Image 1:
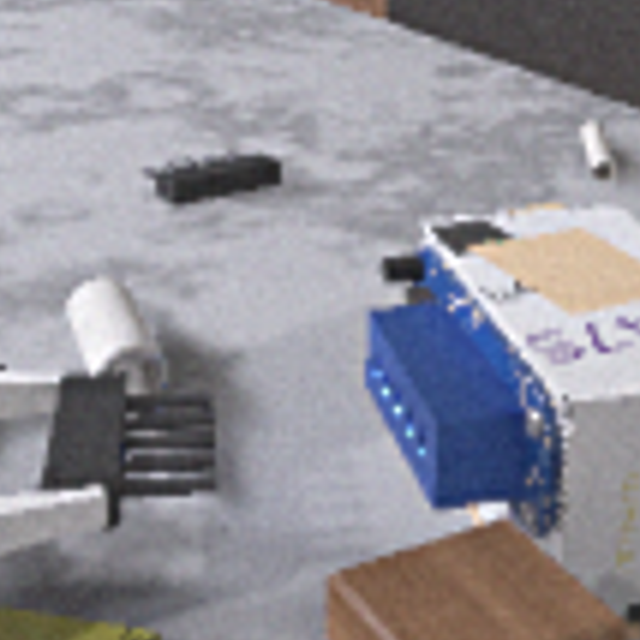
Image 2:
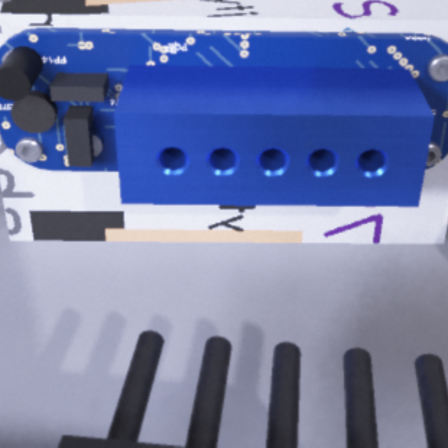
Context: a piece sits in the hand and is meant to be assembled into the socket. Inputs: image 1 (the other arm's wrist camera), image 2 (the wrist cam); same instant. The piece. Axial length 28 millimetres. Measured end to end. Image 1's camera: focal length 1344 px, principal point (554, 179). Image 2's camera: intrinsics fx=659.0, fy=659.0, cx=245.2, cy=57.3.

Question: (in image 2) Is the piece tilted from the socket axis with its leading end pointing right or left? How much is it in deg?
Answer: 7° right

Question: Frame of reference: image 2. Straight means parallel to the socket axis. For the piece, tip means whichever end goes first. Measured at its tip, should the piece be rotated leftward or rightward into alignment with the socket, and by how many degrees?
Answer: Leftward, 7°

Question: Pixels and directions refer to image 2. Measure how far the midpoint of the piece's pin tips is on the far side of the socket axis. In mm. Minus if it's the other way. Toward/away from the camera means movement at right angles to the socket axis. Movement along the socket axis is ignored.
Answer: 2.7

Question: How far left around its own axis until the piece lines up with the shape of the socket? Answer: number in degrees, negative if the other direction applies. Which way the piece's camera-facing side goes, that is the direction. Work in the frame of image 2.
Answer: -1

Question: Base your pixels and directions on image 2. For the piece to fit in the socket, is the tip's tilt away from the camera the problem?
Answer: Yes
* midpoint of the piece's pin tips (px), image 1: (215, 439)
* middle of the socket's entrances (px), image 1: (398, 403)
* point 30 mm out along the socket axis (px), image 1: (237, 423)
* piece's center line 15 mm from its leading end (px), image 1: (128, 443)
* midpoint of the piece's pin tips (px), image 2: (287, 351)
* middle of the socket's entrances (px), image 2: (272, 161)
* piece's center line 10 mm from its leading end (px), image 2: (282, 431)
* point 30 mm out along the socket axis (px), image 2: (285, 307)
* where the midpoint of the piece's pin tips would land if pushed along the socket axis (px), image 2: (272, 176)
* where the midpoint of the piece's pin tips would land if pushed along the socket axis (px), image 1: (397, 416)

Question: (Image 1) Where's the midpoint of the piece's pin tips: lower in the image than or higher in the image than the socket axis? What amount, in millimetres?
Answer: 2.4 mm lower

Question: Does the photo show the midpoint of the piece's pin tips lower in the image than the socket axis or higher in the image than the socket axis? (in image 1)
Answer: lower
